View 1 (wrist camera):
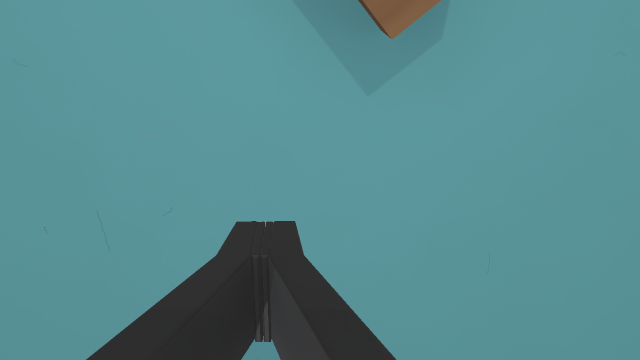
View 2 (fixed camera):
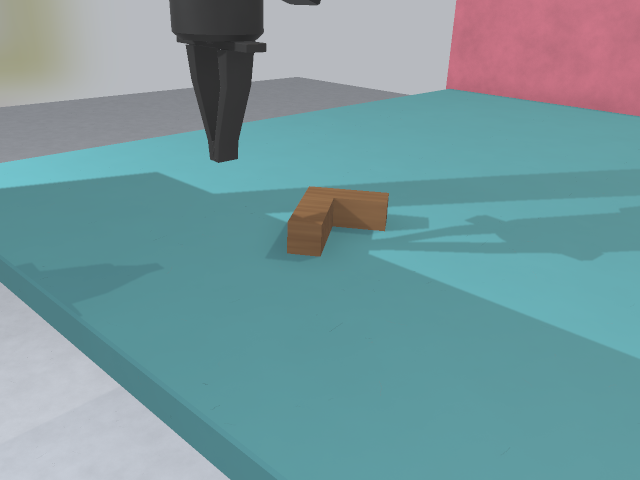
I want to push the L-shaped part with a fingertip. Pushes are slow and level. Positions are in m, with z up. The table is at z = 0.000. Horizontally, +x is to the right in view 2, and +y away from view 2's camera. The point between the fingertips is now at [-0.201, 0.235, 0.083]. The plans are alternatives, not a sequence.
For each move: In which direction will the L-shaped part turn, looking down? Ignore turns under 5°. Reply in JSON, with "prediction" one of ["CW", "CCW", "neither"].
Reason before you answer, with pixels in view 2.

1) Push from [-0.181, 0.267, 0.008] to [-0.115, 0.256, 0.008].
Center of mass: [330, 215]
Path: [254, 230] to [327, 237]
Looking along the push, its line passes 0.040 m right of the center of mass.
Pushing on the right turns it counterclockwise.
Answer: {"prediction": "CCW"}

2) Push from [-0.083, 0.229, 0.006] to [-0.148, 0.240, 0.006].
Center of mass: [330, 215]
Path: [365, 254] to [289, 246]
Looking along the push, its line passes 0.062 m left of the center of mass.
Pushing on the left turns it clockwise.
Answer: {"prediction": "CW"}
